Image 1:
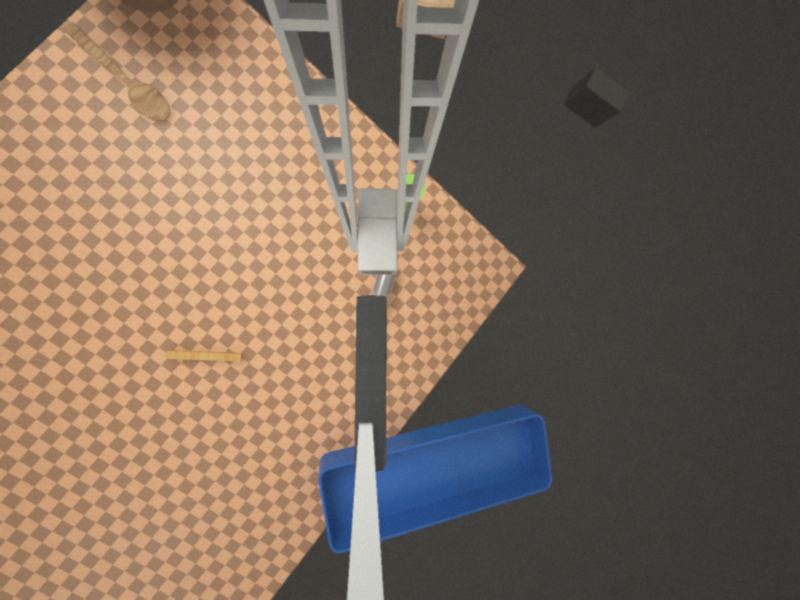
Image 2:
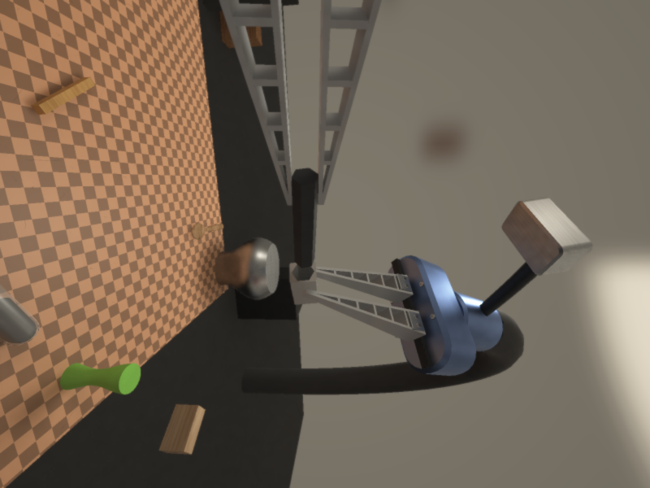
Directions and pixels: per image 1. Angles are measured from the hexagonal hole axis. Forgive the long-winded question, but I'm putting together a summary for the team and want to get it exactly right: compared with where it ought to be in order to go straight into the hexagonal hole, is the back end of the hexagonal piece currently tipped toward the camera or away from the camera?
Toward
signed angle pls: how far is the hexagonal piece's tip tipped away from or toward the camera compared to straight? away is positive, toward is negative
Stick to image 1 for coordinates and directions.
+4°
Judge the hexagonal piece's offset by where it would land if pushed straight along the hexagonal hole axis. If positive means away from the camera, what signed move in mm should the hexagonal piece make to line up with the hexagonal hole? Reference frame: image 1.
+2.2 mm
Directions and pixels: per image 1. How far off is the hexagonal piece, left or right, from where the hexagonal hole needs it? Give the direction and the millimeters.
2.5 mm left
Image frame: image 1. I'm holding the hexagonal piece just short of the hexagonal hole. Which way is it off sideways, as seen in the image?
Left.
